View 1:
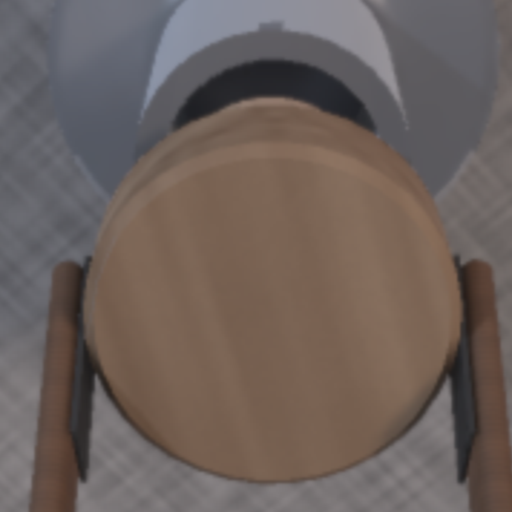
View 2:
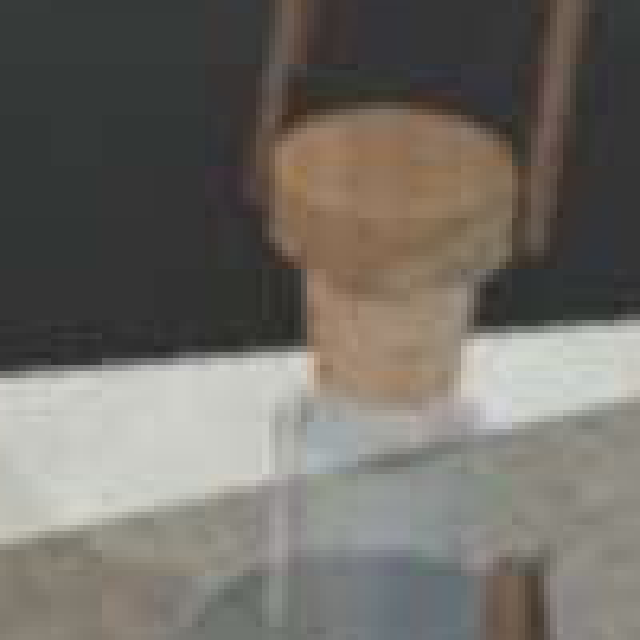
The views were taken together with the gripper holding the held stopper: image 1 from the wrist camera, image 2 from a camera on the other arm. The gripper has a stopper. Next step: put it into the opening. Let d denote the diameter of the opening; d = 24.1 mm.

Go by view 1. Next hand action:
It's lined up and straight, so push it straight in.
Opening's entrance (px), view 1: (272, 165)
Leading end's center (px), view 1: (270, 191)
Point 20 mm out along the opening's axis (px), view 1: (272, 233)
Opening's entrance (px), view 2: (382, 423)
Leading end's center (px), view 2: (386, 373)
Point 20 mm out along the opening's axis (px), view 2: (388, 298)
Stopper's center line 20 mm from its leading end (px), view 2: (392, 244)
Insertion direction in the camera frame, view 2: [-0.08, 0.82, 0.56]
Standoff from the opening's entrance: 8.2 mm
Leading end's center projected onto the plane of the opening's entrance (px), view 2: (384, 423)
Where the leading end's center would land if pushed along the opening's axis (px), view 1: (270, 165)
